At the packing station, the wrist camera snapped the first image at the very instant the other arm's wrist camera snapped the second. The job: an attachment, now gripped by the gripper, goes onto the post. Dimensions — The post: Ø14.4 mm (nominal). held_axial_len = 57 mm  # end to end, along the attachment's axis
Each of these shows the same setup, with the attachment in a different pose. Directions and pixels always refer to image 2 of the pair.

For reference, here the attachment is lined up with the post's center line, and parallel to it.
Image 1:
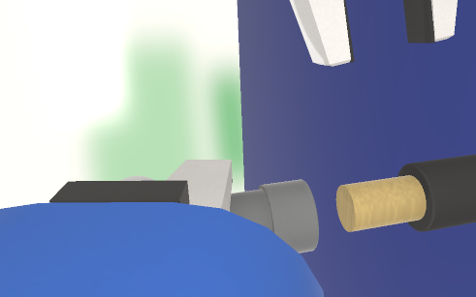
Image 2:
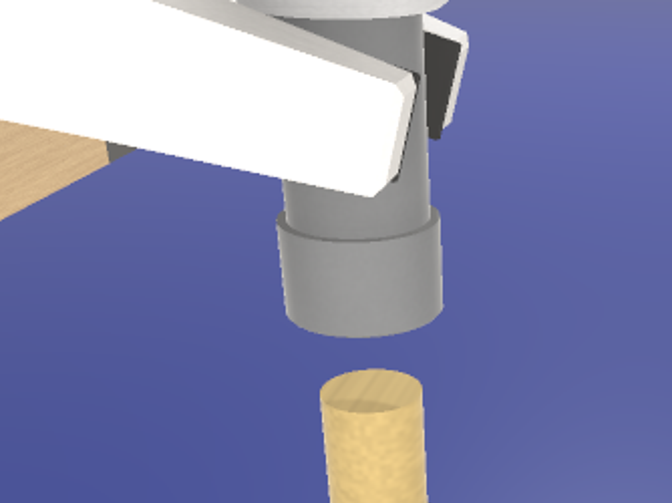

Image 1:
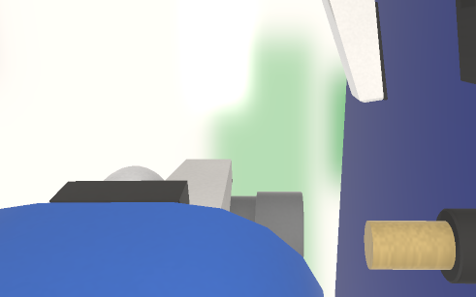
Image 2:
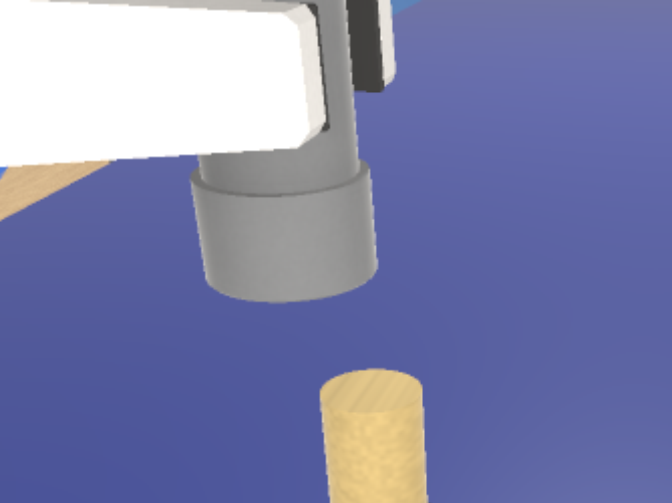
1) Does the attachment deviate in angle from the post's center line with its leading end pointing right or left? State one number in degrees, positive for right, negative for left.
1
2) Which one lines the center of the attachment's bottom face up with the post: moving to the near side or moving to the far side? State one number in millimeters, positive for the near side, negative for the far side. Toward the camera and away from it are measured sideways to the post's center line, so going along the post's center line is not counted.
-7
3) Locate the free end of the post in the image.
(371, 390)
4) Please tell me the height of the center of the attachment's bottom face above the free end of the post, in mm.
21

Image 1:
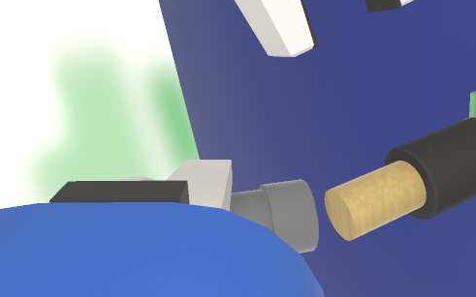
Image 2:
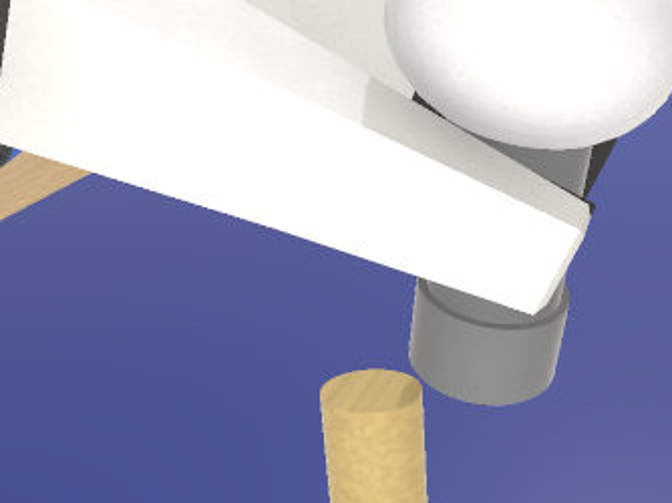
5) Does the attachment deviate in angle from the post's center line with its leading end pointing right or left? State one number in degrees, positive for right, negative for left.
-8
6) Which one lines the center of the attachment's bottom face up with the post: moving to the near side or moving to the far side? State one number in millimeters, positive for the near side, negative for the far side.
3
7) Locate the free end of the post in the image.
(371, 390)
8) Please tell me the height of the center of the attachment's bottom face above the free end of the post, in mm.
3

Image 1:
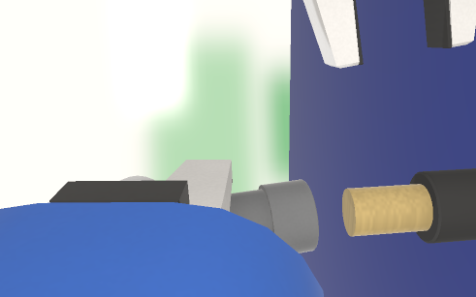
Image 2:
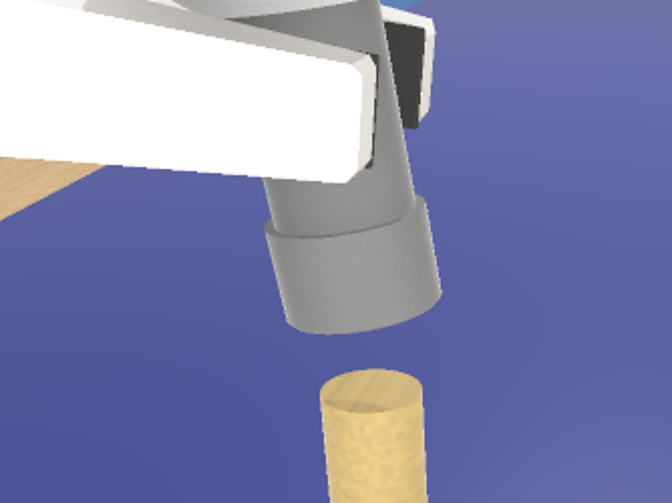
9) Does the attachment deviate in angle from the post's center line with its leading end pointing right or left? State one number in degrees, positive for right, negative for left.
7
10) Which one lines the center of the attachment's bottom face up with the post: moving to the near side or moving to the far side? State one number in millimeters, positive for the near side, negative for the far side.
0
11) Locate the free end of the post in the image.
(371, 390)
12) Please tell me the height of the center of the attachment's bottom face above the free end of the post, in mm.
13

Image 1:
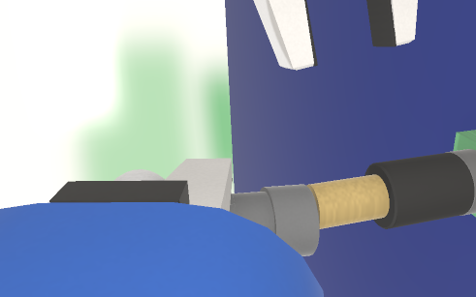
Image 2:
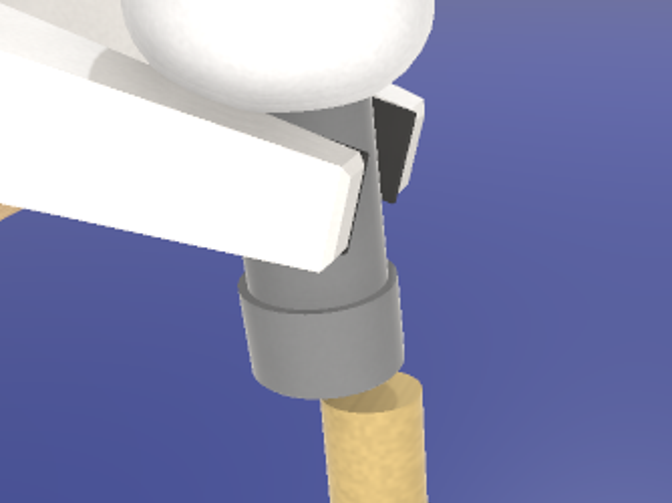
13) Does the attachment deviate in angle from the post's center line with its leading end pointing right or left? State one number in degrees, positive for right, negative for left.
2
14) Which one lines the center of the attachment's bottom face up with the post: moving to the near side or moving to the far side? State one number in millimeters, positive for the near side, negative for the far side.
2
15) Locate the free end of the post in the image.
(371, 390)
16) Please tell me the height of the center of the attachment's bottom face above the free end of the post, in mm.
4

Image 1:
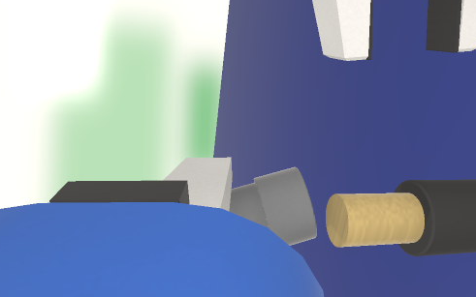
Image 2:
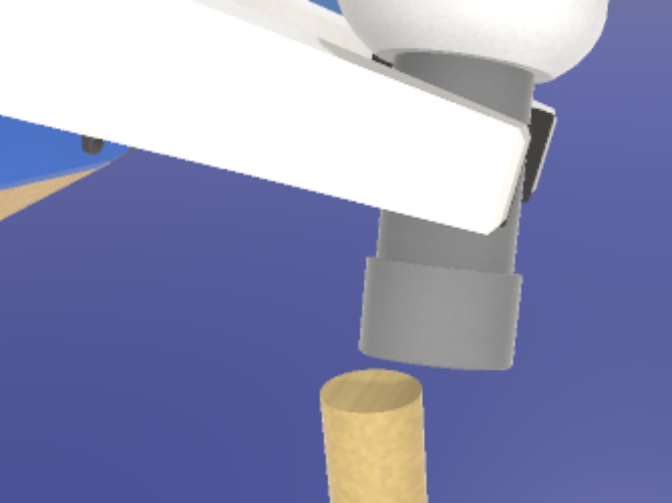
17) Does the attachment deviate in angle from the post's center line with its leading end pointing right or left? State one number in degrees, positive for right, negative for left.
-8
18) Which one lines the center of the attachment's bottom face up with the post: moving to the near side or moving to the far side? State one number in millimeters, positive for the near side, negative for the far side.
-3
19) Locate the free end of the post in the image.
(371, 390)
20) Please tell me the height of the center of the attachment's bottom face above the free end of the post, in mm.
6
